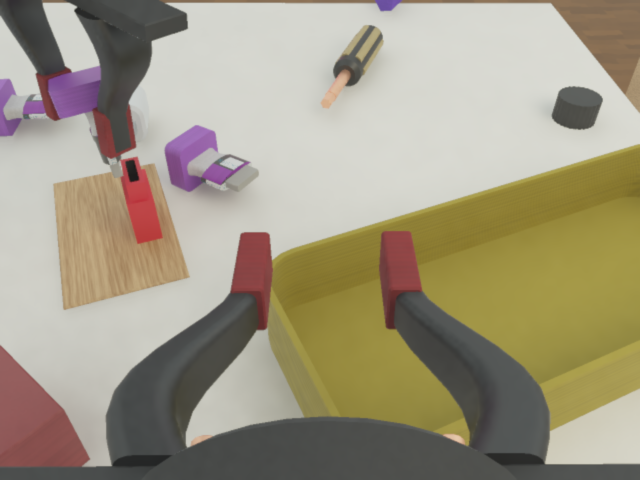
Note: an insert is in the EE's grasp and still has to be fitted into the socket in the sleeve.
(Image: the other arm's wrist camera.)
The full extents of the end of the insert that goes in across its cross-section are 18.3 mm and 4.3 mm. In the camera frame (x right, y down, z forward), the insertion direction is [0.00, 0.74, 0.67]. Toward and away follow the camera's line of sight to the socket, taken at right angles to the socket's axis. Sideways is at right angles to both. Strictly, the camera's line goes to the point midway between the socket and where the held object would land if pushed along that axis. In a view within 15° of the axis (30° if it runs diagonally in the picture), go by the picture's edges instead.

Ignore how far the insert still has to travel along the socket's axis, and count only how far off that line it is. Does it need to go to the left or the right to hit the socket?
right

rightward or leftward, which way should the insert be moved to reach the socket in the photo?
rightward

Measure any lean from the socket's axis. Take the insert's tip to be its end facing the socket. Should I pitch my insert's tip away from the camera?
Yes.

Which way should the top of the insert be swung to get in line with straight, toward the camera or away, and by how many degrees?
Toward the camera, 13°

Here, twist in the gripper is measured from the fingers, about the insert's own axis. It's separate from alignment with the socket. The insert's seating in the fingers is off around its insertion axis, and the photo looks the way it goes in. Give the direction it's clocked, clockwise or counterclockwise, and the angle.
clockwise, 27°

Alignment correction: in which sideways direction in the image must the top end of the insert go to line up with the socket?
Right

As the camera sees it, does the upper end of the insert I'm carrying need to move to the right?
Yes

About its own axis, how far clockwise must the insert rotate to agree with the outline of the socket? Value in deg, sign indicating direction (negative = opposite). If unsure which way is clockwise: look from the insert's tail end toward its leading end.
2
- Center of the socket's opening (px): (132, 170)
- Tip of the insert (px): (117, 170)
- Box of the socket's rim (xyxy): [124, 159, 140, 182]
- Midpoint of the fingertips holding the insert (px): (90, 131)
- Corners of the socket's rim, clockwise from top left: (124, 161), (134, 159), (140, 180), (129, 182)
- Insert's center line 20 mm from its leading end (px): (101, 130)
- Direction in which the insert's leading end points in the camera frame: [0.16, 0.84, 0.52]
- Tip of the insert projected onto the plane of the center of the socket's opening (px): (118, 174)
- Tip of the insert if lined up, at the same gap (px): (131, 166)
